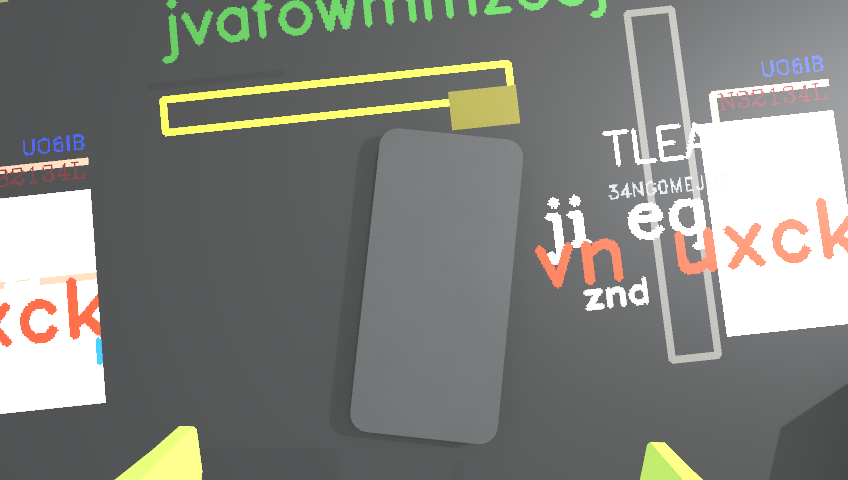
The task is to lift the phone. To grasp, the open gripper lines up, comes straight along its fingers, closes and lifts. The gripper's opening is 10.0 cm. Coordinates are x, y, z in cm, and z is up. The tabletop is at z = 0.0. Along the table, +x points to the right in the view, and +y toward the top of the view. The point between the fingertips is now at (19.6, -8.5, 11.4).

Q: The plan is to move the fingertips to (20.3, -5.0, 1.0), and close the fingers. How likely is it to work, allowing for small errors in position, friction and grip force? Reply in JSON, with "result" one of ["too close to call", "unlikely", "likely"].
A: {"result": "unlikely"}
